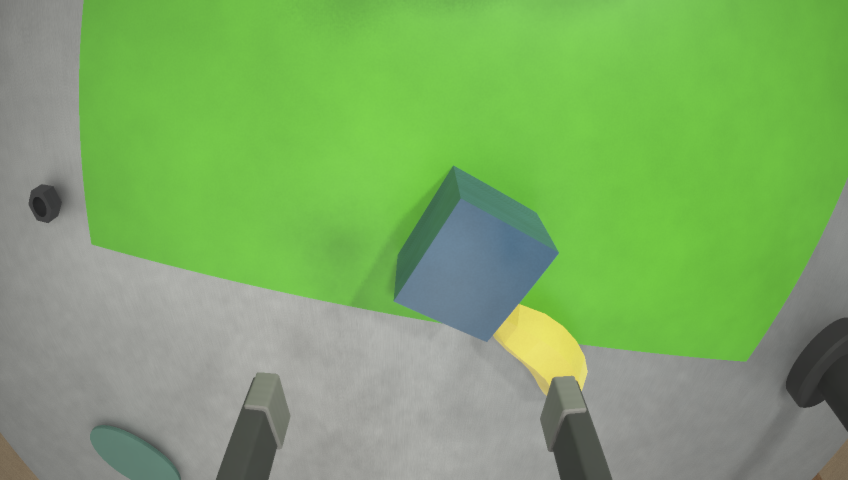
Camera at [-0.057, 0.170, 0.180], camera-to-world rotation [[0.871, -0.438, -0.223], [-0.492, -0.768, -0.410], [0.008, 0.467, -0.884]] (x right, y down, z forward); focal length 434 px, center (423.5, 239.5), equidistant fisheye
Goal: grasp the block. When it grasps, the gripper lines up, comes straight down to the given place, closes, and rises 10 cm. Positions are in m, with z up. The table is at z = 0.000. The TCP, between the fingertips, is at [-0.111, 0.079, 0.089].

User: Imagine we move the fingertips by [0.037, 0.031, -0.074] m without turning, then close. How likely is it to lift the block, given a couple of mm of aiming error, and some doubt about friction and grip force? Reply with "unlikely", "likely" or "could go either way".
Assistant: unlikely

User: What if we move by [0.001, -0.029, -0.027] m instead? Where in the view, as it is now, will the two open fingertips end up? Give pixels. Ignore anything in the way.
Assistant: [347, 388] and [554, 387]

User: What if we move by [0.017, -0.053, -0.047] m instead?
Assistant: [414, 378] and [591, 372]

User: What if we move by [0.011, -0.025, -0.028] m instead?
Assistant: [363, 373] and [574, 370]

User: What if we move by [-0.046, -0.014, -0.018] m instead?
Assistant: [239, 413] and [439, 424]

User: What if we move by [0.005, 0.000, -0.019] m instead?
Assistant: [308, 353] and [547, 354]

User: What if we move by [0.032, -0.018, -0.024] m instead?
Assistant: [400, 348] and [621, 343]

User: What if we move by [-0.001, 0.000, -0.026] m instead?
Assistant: [299, 345] and [528, 348]

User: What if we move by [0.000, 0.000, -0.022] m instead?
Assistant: [299, 351] and [532, 354]
